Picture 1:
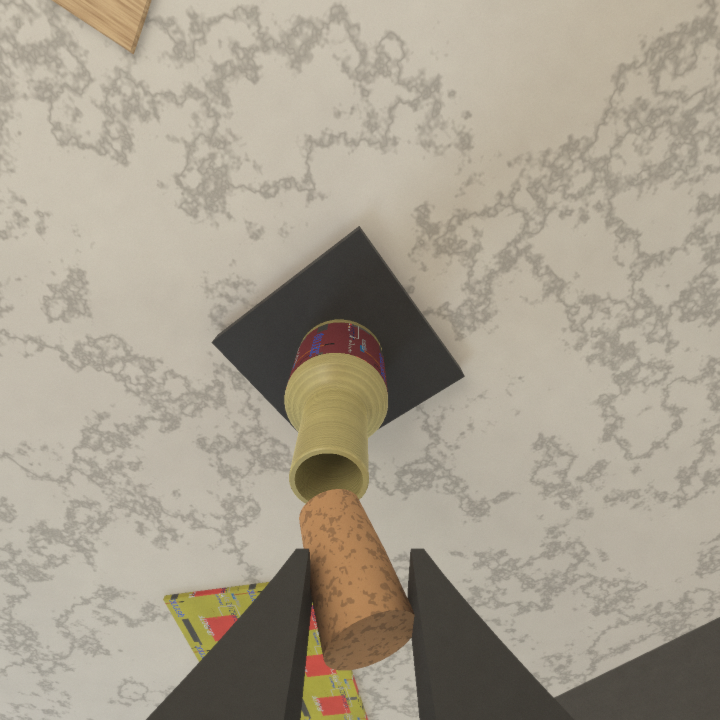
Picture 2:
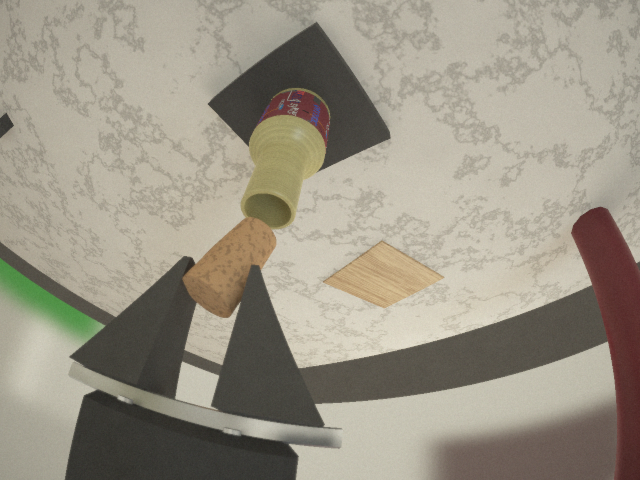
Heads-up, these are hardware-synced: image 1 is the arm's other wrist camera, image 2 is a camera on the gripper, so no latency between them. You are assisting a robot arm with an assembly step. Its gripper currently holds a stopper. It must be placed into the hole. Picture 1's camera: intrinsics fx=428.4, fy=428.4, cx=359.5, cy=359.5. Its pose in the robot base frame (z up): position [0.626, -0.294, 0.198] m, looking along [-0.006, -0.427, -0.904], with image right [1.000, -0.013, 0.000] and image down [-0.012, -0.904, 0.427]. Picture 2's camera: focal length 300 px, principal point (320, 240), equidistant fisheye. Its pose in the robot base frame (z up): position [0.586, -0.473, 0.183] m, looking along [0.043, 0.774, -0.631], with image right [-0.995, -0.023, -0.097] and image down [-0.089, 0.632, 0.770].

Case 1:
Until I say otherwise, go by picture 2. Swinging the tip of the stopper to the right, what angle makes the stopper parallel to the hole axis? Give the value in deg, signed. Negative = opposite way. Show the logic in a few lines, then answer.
Tip at (258, 234)
30 mm back along its center line: (213, 288)
If it were straight, that would be at (239, 300)
The difference has a component of 28.5 px to the left
At about 2.87 px/mm, that's 28.5 / 2.87 = 9.9 mm
Its back end leans asin(9.9 / 30) = 19° that way, so its tip points to the right
So: -19
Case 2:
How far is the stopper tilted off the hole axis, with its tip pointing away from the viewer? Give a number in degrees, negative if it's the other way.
1
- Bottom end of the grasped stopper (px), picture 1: (329, 511)
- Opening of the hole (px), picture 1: (328, 481)
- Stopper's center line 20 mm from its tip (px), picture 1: (351, 578)
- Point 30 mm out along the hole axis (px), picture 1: (320, 566)
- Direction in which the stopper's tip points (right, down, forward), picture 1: [-0.31, -0.50, 0.81]
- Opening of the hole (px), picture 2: (267, 211)
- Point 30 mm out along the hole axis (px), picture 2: (250, 269)
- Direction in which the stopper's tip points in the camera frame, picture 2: [0.40, -0.63, 0.67]
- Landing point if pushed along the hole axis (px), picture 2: (264, 211)
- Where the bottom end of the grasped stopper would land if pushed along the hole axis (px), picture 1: (332, 480)
